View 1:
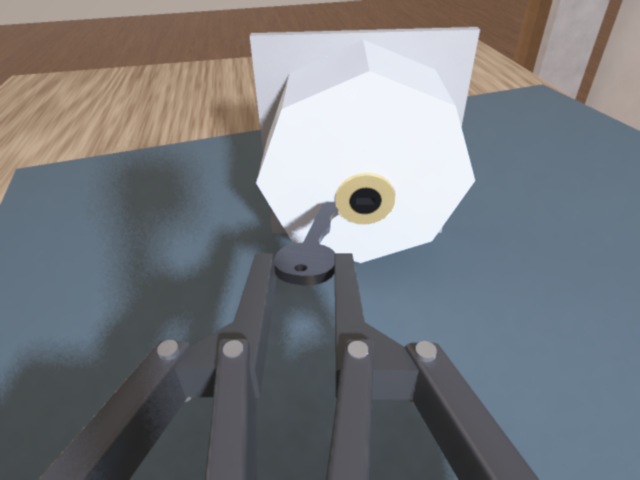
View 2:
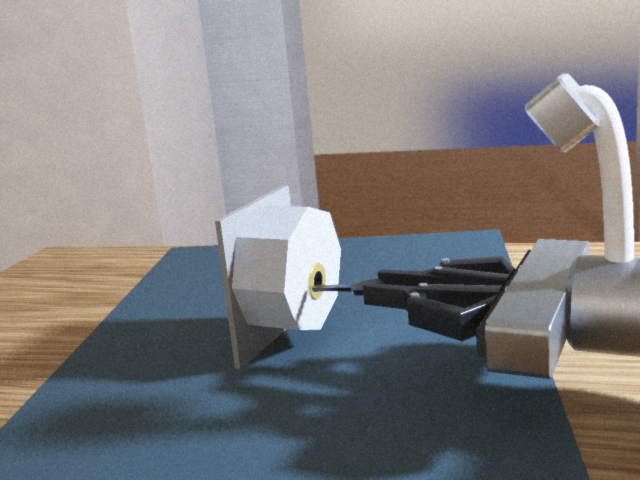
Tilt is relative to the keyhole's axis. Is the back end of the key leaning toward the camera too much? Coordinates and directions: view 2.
Yes

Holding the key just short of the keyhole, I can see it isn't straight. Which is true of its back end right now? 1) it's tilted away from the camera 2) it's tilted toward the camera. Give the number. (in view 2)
2

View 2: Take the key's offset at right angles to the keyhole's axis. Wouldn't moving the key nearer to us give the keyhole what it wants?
No

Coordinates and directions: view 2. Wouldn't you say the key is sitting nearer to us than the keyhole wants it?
Yes

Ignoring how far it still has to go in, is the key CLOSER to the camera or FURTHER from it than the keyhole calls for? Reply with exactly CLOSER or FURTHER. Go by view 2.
CLOSER

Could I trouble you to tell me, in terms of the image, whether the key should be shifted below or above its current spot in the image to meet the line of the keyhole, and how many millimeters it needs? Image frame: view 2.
Above, 4.8 mm

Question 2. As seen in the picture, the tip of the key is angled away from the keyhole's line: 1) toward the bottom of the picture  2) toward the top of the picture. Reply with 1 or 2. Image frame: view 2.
1
